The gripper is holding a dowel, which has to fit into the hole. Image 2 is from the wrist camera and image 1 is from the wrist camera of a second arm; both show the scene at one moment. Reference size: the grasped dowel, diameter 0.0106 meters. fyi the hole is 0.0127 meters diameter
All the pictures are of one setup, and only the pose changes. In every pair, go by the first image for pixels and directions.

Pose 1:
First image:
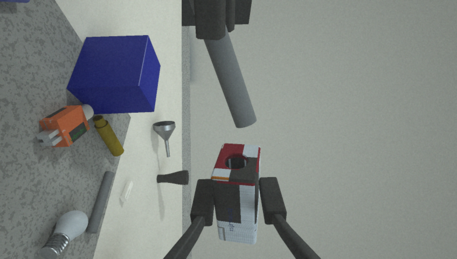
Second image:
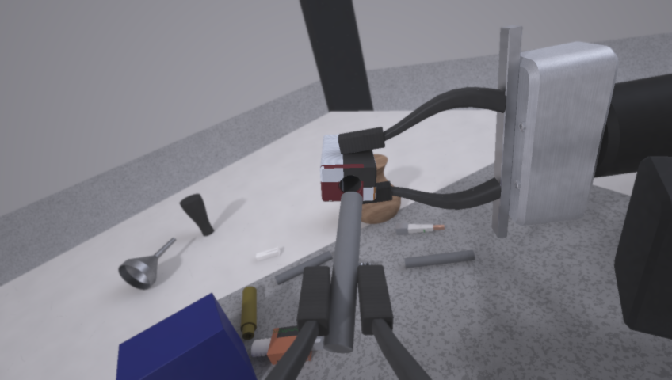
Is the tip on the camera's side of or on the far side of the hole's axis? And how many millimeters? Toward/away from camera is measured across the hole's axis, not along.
1 mm to the camera's side

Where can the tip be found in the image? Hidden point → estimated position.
[246, 122]

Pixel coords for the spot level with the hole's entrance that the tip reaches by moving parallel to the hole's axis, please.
[246, 161]

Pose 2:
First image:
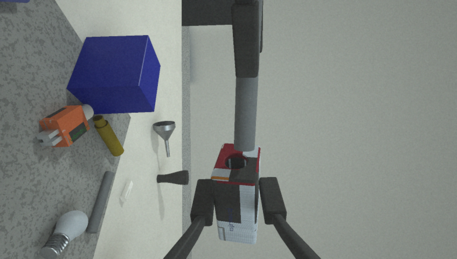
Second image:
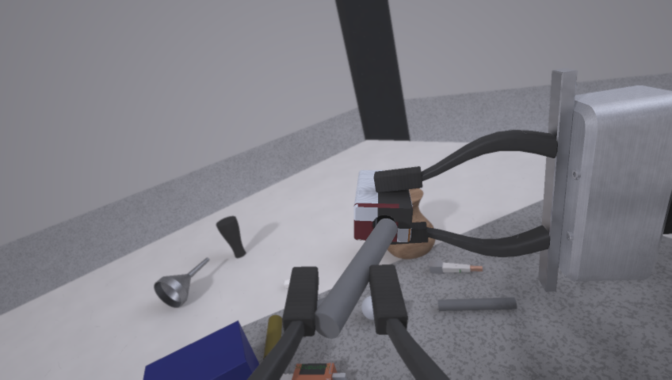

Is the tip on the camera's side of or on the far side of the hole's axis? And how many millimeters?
2 mm to the camera's side

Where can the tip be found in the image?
[244, 148]

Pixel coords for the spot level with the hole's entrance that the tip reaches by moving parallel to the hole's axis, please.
[244, 162]

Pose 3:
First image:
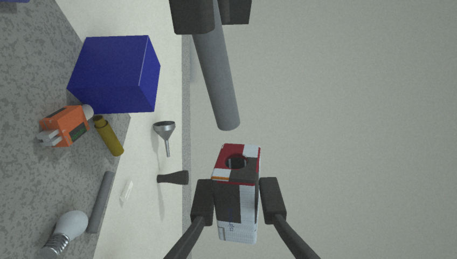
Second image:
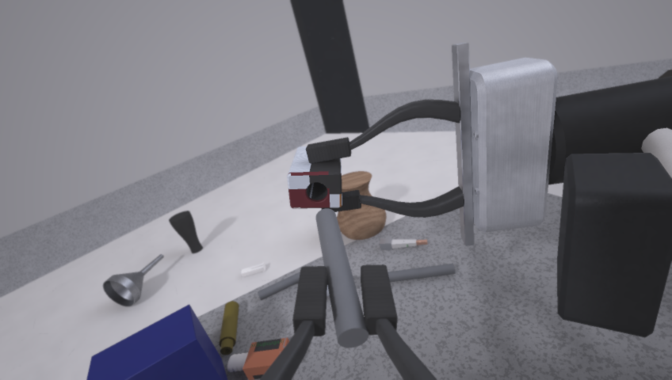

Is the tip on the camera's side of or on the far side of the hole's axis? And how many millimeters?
6 mm to the camera's side

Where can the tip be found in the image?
[228, 123]

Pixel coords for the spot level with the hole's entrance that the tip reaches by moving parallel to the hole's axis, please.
[231, 167]

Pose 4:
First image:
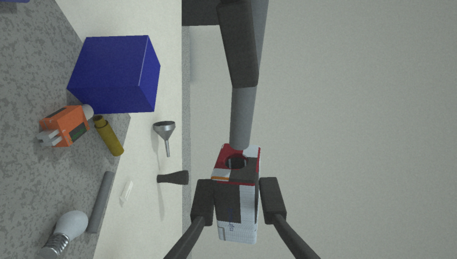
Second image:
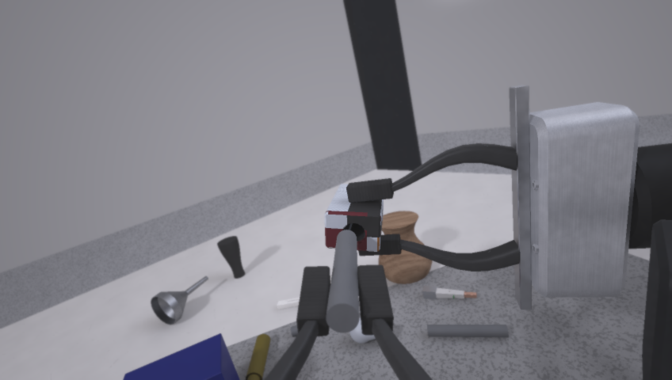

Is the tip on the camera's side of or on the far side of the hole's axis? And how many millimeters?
2 mm to the far side

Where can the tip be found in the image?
[239, 143]

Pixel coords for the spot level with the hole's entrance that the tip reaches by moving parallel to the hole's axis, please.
[239, 157]

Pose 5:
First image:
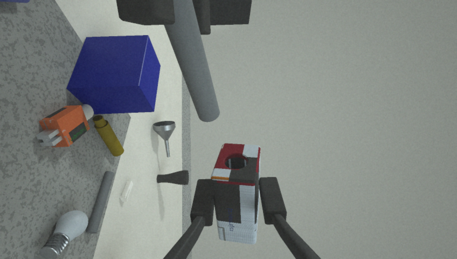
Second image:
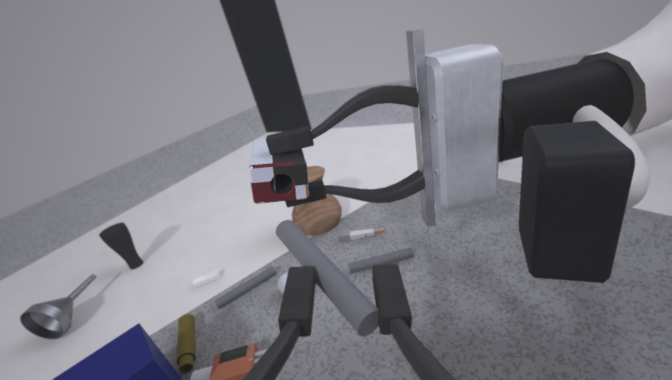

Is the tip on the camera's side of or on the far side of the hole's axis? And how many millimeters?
3 mm to the far side

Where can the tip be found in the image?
[209, 113]

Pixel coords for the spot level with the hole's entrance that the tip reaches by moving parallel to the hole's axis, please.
[214, 158]
